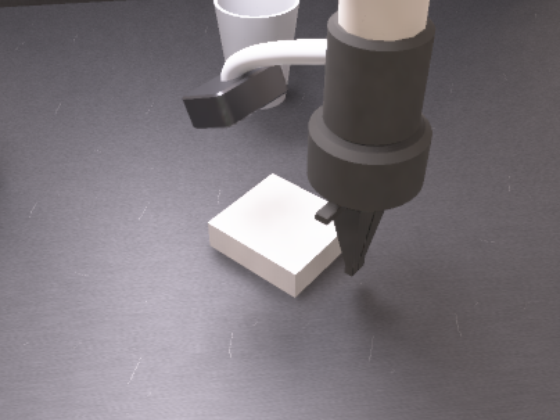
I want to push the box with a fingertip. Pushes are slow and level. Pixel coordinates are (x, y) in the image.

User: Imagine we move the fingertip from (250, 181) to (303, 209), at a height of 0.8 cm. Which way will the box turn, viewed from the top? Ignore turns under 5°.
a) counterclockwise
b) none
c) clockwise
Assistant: c
